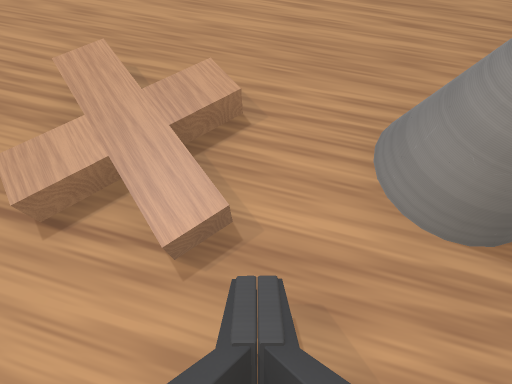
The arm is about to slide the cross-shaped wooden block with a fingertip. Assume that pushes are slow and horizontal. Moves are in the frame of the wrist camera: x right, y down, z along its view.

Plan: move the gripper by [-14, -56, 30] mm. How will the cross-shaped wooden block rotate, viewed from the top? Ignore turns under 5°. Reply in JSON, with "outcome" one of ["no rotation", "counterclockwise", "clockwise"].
{"outcome": "counterclockwise"}

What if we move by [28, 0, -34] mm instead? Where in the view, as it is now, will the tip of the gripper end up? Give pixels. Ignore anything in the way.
[388, 364]

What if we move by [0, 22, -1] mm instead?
[257, 369]

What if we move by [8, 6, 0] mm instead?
[280, 321]
